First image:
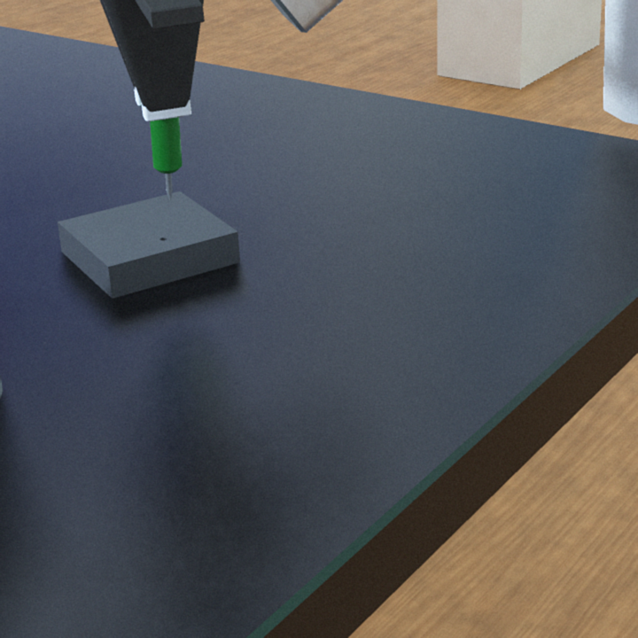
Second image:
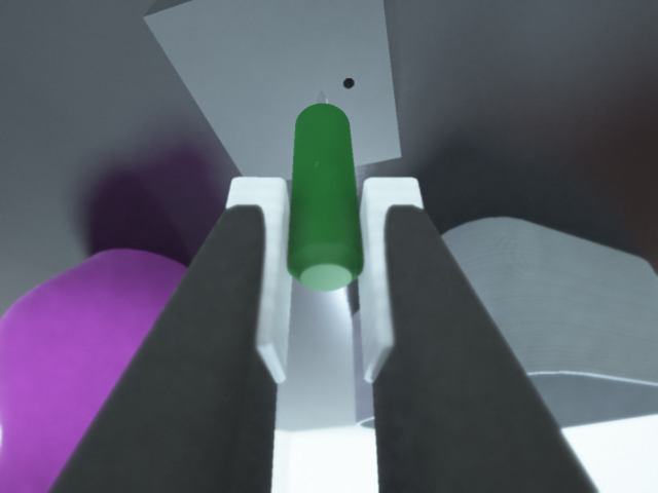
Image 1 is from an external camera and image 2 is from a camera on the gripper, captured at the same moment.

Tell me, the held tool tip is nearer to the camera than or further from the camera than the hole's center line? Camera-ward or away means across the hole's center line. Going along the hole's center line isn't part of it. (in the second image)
nearer
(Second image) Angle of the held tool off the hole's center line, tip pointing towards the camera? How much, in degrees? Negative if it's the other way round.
-1.5
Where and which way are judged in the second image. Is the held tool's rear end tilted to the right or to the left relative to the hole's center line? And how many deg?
right, 1.6 degrees
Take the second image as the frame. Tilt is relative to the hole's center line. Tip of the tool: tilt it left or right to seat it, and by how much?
Right by 1.6°
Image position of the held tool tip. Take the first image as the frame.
(170,200)
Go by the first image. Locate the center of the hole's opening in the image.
(163,238)
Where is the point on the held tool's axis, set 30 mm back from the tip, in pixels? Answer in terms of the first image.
(165,128)
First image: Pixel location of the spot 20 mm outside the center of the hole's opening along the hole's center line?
(158,191)
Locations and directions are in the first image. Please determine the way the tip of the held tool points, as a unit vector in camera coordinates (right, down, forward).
[0.01, 0.88, 0.47]
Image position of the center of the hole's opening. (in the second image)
(348,83)
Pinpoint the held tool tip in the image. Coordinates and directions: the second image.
(321,91)
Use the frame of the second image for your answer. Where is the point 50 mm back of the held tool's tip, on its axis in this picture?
(326,276)
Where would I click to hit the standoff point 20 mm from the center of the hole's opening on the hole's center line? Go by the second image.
(351,129)
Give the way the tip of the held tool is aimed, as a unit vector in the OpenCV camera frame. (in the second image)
[-0.03, -0.80, 0.60]
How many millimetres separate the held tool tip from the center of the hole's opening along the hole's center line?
13.0 mm
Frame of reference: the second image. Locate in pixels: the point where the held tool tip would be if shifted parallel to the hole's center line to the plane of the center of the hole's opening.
(322,63)
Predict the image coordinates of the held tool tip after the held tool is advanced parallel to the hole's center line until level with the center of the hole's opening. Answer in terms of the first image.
(173,230)
